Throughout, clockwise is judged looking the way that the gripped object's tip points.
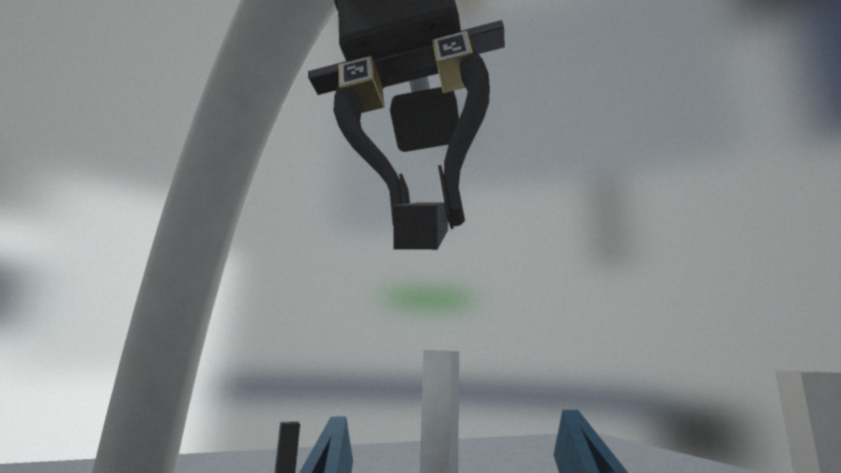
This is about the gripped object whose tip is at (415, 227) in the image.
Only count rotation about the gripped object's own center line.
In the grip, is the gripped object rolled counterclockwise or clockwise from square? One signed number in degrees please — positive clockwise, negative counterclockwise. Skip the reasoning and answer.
-11.8
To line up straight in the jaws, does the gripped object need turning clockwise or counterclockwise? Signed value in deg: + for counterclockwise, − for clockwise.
-11.8
